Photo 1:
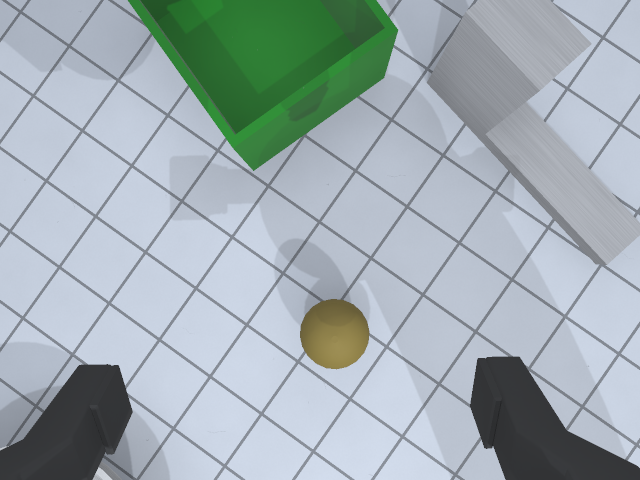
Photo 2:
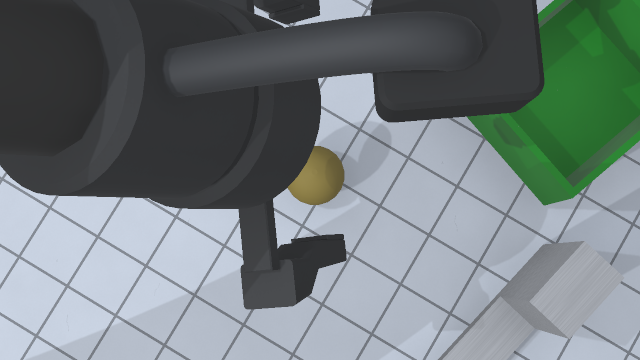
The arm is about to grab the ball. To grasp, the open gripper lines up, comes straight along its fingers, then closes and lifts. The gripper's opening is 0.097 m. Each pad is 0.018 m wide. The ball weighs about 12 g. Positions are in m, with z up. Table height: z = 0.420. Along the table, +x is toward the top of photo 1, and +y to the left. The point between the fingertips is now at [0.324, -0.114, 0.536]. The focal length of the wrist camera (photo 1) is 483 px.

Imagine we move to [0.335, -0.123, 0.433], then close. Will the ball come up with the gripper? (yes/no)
yes

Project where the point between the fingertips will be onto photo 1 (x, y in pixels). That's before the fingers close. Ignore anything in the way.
[330, 306]
